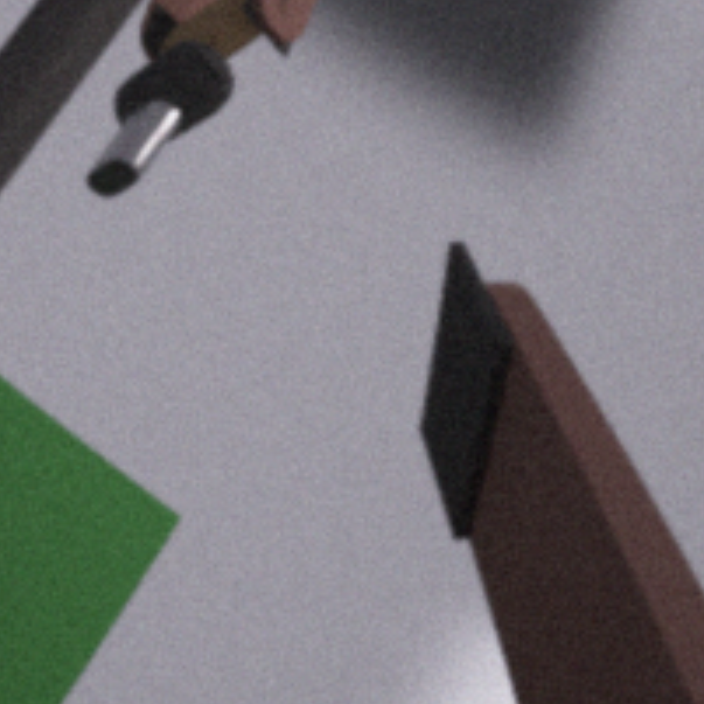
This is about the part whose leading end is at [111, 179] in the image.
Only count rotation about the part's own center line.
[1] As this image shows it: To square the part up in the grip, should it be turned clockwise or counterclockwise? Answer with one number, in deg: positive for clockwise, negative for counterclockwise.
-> 14
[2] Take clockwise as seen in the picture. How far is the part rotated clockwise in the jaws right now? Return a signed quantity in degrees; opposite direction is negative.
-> -14
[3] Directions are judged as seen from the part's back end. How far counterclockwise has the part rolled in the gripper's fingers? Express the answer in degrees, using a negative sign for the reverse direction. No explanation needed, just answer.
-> -14
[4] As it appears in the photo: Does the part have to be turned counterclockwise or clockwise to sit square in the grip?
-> clockwise
